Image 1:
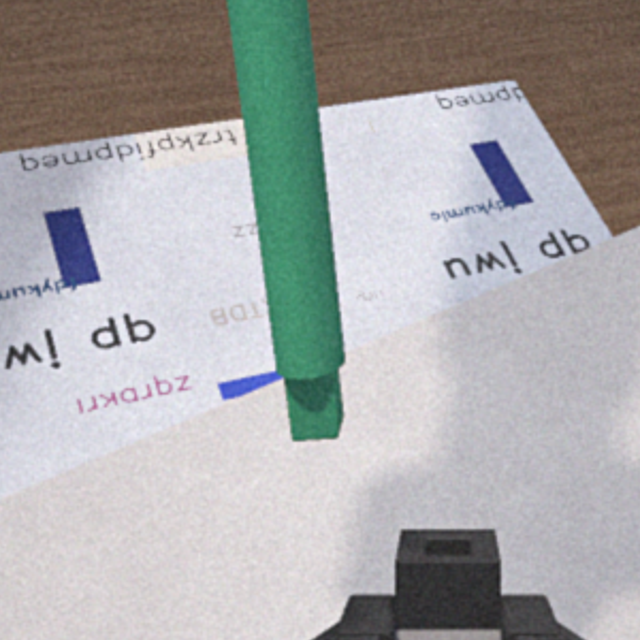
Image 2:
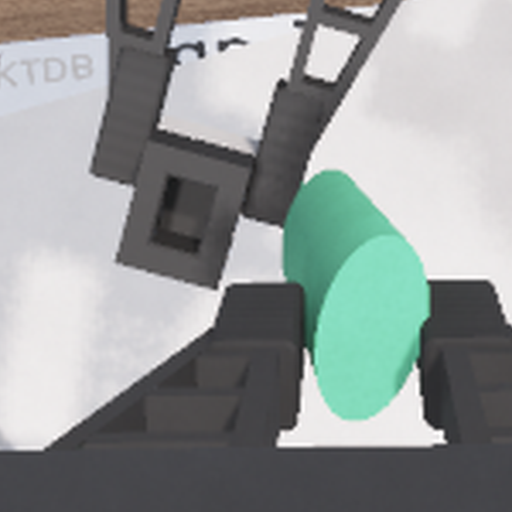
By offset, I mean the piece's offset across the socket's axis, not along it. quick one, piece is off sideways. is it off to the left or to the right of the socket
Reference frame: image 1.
to the left

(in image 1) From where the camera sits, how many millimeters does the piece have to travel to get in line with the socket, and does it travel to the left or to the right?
21.6 mm, to the right

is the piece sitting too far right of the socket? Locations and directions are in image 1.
no

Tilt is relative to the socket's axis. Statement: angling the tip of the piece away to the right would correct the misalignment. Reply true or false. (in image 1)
false

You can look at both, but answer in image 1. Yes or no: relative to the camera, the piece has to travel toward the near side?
No

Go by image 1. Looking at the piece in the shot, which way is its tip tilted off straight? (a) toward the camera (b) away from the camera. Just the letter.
b
